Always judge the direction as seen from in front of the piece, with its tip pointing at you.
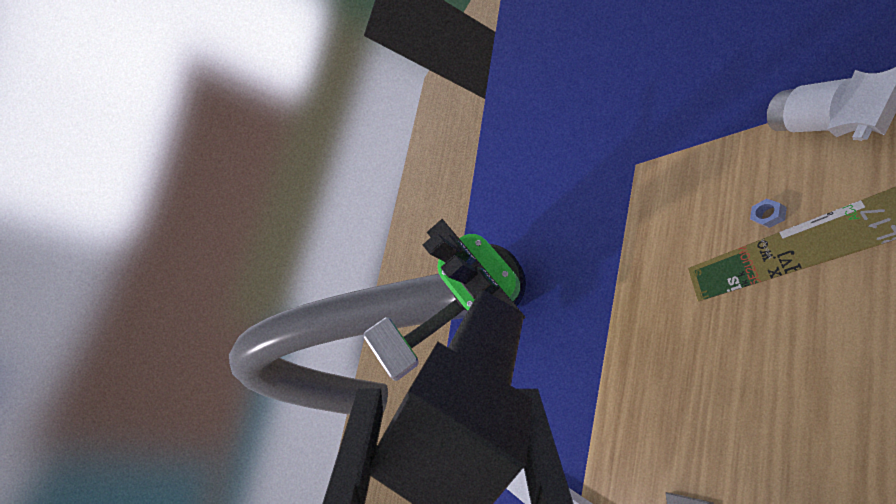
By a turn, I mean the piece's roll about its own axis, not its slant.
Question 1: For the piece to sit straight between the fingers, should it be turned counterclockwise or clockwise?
clockwise
